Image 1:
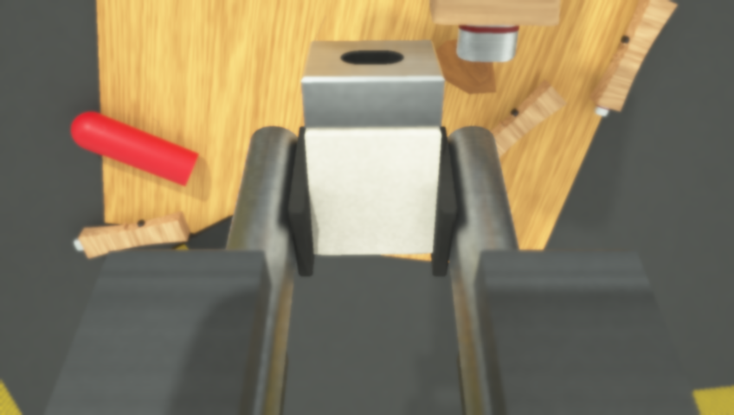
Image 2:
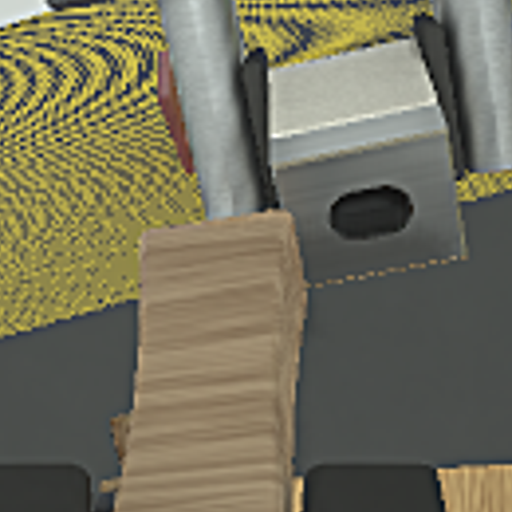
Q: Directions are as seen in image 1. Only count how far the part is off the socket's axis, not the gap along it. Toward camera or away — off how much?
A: 1.7 mm away from the camera.
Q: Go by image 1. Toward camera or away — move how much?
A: 1.7 mm toward the camera.
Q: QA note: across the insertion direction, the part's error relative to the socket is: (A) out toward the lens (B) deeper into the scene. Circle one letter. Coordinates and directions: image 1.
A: B
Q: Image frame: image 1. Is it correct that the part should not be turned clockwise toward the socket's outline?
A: Yes
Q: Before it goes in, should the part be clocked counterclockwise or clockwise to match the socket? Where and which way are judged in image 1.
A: counterclockwise
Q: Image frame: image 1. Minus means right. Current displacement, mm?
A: -16.1 mm
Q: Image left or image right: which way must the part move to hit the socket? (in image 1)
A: Image left
